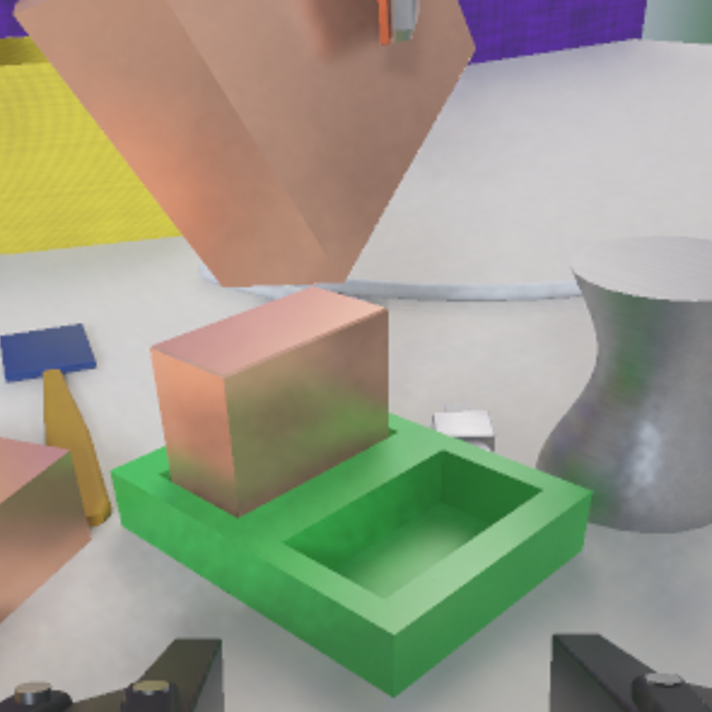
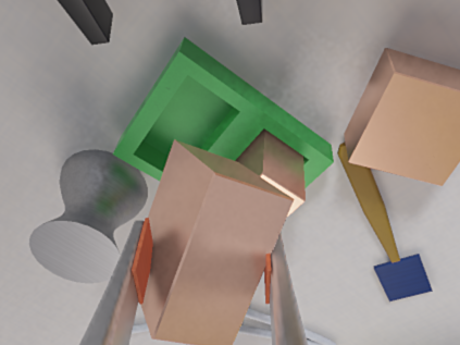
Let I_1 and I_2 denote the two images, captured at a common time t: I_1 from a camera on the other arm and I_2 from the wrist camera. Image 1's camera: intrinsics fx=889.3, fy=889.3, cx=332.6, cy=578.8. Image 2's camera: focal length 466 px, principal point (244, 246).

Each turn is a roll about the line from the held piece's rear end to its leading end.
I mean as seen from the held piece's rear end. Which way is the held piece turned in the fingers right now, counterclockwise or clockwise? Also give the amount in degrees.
clockwise, 23°
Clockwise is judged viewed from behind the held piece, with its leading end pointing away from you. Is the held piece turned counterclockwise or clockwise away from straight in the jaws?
clockwise
